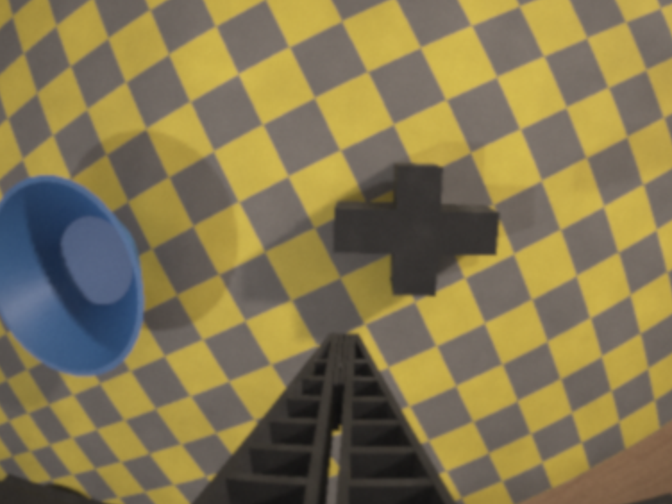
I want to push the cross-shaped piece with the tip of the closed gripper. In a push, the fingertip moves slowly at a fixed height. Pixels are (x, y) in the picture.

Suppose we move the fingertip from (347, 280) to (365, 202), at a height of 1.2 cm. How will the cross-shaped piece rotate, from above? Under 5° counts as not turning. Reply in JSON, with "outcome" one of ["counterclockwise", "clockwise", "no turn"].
{"outcome": "clockwise"}
